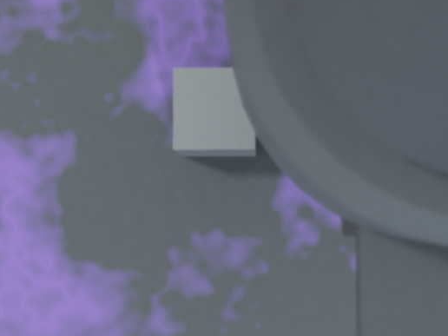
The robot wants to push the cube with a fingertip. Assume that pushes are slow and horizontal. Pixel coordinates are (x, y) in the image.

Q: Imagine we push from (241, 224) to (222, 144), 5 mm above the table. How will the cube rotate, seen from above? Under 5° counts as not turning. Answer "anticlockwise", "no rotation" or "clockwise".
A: no rotation

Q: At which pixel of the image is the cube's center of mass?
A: (216, 114)

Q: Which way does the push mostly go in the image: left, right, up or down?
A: up
